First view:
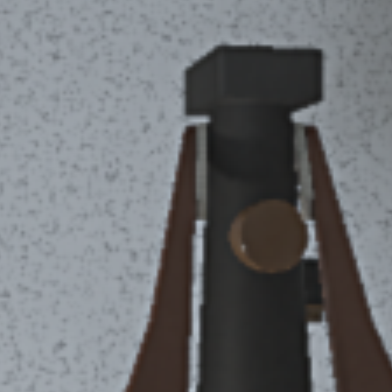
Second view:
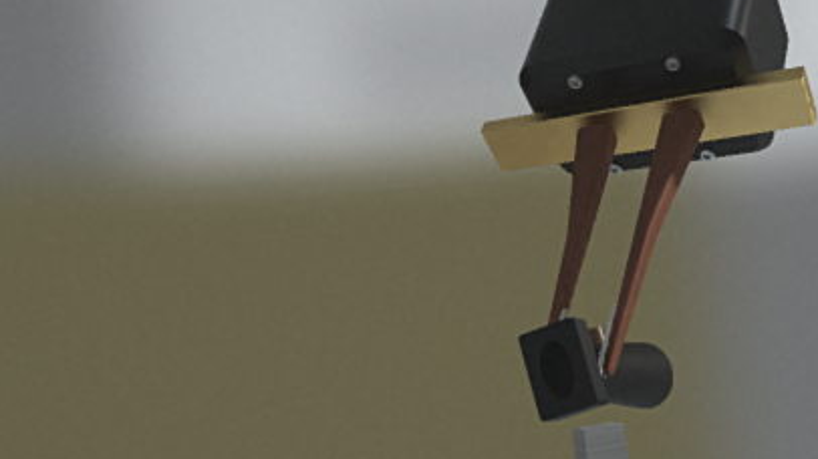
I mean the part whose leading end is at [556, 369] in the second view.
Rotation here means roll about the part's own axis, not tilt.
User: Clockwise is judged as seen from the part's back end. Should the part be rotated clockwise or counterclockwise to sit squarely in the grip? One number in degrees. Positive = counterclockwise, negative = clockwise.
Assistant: +15

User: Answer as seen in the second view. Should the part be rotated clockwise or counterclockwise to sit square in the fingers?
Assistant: Clockwise

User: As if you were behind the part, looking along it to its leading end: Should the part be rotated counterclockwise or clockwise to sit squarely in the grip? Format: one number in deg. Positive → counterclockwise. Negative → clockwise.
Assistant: +15

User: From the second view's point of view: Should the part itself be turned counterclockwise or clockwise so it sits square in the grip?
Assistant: Clockwise
